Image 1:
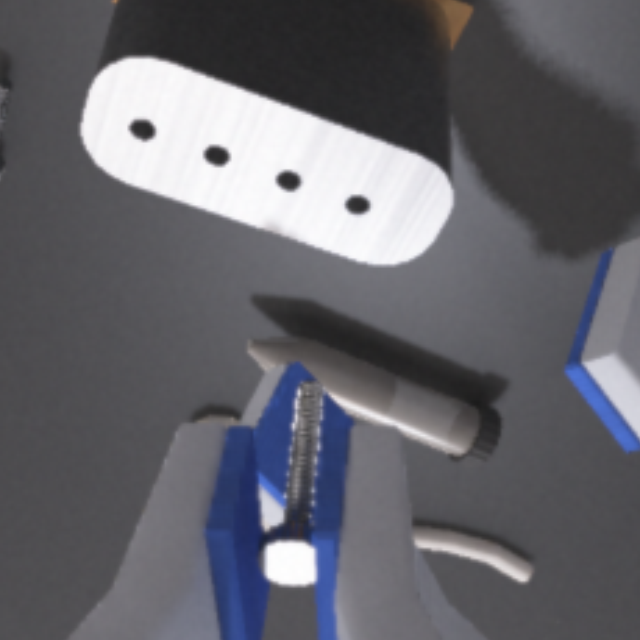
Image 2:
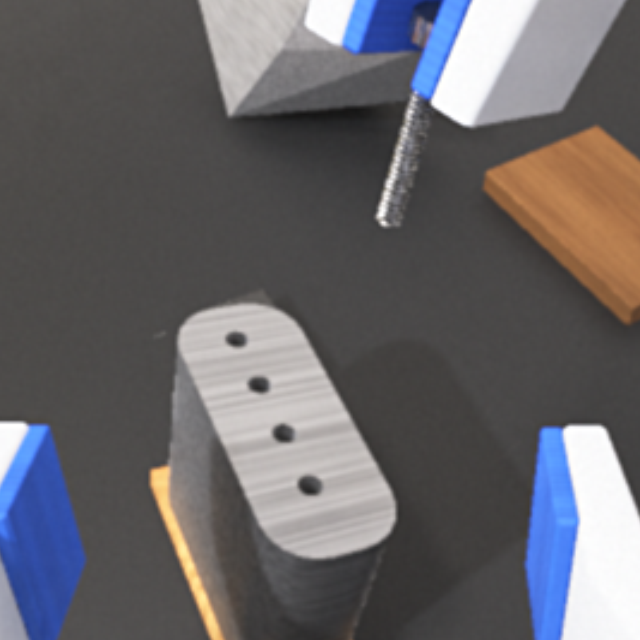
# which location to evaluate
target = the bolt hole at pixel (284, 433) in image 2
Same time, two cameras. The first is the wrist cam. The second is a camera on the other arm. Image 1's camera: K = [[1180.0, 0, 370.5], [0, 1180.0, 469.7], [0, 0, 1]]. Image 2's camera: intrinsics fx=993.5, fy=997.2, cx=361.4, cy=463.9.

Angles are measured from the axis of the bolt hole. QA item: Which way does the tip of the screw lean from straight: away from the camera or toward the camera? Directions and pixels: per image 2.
The tip leans 3° toward the camera.
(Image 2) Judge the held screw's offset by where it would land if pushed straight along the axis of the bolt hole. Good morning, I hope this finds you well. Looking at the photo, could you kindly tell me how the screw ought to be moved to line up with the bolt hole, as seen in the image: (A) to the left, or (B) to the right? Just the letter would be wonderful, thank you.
A
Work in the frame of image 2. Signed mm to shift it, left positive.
7.3 mm
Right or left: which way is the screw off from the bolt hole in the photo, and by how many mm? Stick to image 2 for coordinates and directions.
Right, 7.3 mm
